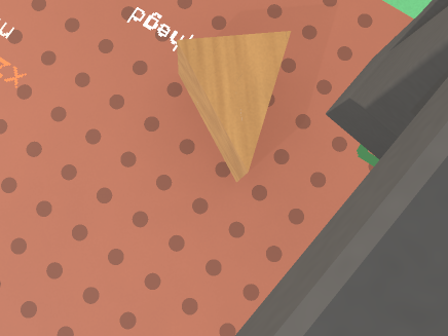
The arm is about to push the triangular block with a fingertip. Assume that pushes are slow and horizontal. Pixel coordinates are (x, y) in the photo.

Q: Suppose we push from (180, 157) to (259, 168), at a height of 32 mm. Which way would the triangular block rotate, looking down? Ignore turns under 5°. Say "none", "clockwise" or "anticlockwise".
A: anticlockwise
